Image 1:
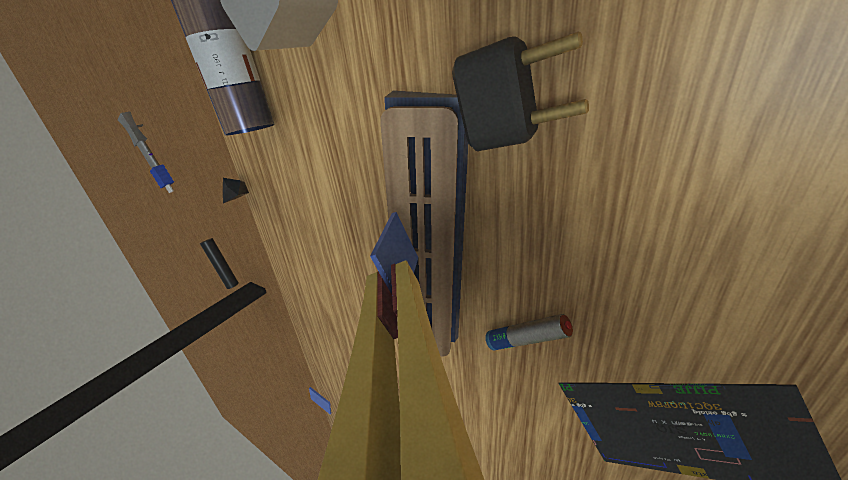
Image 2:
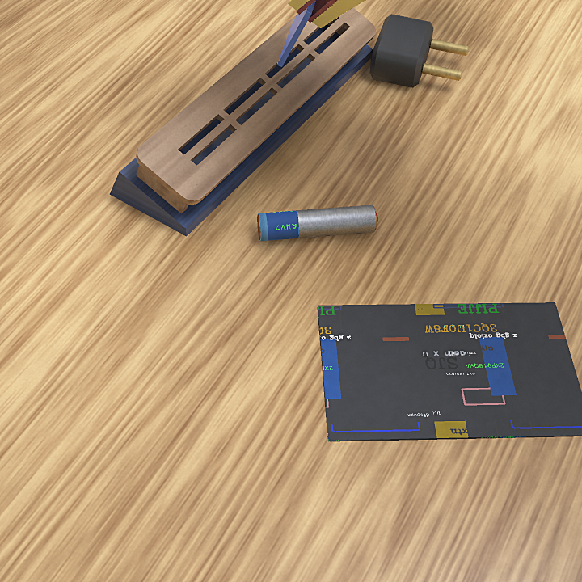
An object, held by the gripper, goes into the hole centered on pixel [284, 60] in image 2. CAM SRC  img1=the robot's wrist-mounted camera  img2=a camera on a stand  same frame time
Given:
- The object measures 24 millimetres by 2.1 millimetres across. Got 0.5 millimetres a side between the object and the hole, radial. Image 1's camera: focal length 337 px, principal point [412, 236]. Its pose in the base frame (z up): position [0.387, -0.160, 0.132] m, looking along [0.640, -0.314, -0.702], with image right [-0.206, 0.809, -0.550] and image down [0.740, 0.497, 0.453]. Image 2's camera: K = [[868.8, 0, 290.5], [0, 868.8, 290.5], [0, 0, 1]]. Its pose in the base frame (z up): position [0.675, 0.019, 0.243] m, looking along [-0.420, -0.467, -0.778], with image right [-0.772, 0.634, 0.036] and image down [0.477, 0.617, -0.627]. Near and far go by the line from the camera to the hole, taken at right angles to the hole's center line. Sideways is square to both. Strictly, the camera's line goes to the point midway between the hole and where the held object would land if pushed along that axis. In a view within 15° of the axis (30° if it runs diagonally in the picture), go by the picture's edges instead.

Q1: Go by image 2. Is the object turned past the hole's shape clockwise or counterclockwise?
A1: counterclockwise
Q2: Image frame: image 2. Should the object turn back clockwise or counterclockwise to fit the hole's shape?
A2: clockwise
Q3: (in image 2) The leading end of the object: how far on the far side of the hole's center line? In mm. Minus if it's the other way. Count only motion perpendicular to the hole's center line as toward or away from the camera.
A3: 0.8
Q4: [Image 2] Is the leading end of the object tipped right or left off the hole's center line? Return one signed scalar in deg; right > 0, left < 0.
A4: -2
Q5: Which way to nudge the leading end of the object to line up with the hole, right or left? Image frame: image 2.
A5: right
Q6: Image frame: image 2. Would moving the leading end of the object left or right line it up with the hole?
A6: right
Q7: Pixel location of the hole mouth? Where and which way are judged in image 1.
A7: [414, 228]
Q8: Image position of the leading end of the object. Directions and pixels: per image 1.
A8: [405, 235]
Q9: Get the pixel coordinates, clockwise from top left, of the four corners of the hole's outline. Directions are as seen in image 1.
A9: [409, 202], [416, 203], [418, 251], [411, 251]
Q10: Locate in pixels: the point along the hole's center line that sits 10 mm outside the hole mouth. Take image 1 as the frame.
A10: [409, 240]
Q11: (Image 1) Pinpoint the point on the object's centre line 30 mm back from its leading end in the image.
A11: [388, 279]
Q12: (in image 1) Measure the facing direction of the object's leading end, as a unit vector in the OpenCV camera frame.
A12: [0.19, -0.52, 0.83]
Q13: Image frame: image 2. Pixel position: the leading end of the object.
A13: [286, 45]
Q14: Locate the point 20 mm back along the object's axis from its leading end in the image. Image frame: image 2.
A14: [304, 12]
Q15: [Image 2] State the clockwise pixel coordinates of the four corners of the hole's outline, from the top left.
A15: [264, 73], [298, 43], [304, 48], [270, 78]
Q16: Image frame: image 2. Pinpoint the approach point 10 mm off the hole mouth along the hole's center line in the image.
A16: [293, 44]
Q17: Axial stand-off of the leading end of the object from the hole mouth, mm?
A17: 7.2 mm
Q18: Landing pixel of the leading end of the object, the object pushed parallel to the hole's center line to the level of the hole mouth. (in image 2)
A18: [281, 57]
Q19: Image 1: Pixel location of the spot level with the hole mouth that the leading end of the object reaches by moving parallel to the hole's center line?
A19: [409, 227]
